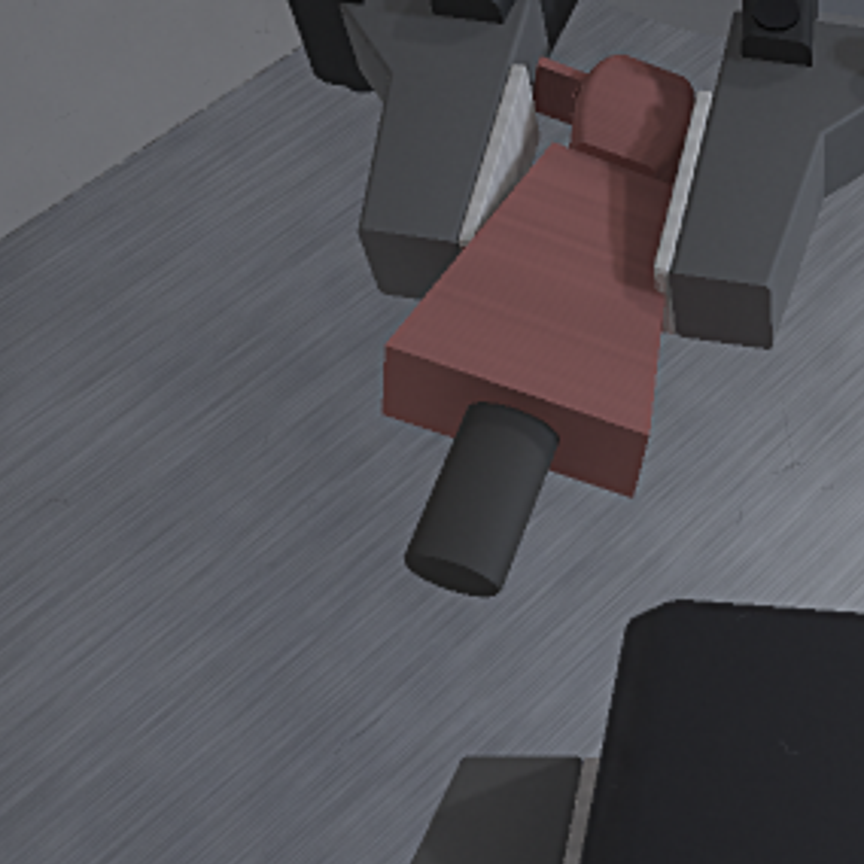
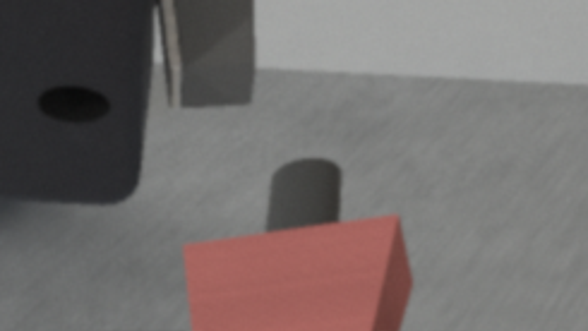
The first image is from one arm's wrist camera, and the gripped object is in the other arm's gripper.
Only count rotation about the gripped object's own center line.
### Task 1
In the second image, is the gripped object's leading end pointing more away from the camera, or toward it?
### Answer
away
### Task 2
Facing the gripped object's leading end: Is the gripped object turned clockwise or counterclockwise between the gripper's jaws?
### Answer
clockwise
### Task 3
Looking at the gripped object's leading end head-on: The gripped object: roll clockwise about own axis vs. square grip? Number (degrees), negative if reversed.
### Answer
+13.0
